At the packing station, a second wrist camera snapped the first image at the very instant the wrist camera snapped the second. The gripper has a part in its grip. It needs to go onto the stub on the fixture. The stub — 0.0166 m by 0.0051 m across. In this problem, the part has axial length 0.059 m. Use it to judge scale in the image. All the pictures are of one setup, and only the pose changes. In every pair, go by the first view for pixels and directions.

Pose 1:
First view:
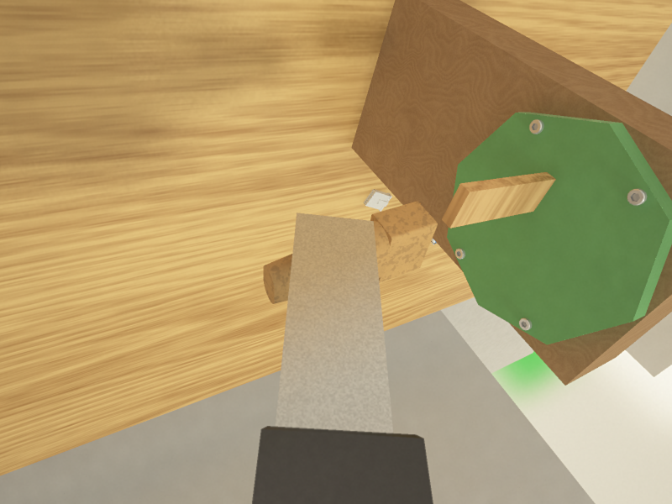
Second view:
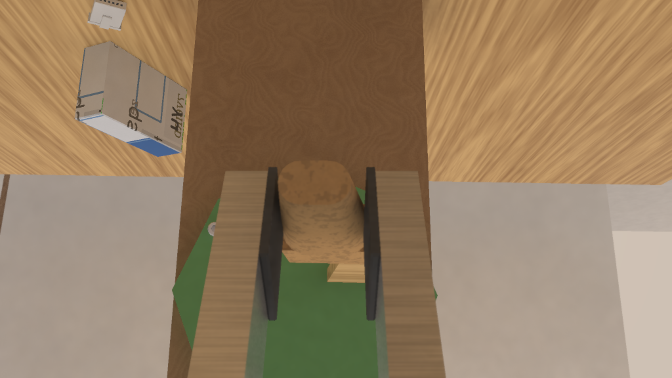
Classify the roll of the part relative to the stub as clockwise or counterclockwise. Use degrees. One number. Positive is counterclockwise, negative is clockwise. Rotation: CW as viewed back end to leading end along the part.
-1
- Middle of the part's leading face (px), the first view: (418, 235)
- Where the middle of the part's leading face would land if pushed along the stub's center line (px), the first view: (439, 231)

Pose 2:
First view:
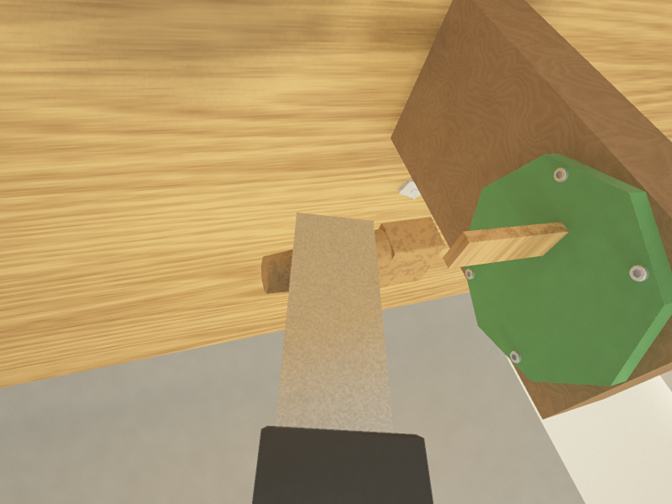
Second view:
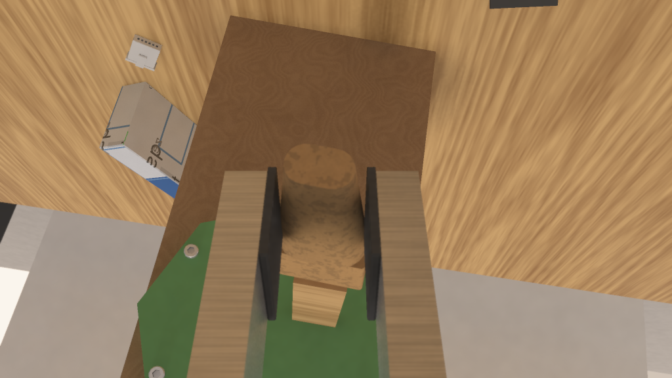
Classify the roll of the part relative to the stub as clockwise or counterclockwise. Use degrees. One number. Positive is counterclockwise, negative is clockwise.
-3
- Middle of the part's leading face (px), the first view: (425, 250)
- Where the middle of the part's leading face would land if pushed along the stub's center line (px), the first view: (453, 246)

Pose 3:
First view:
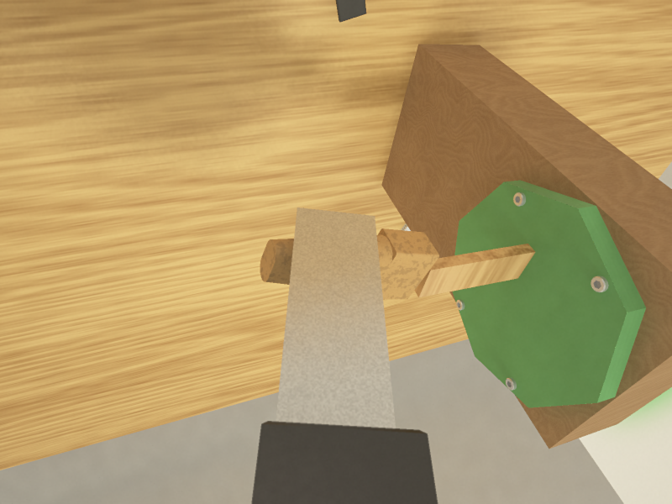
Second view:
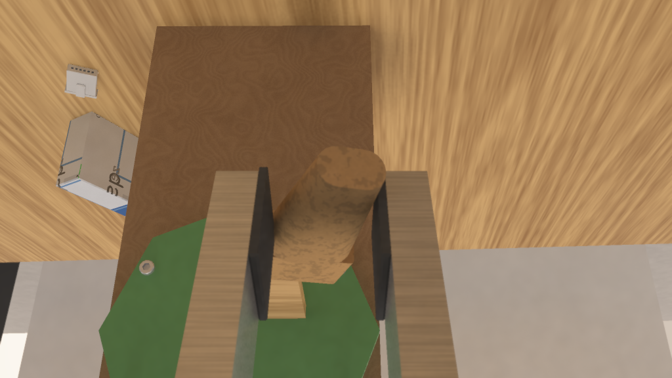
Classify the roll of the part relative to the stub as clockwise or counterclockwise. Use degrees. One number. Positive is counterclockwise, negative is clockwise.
0
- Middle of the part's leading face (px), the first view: (415, 266)
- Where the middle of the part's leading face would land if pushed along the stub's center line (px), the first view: (426, 264)
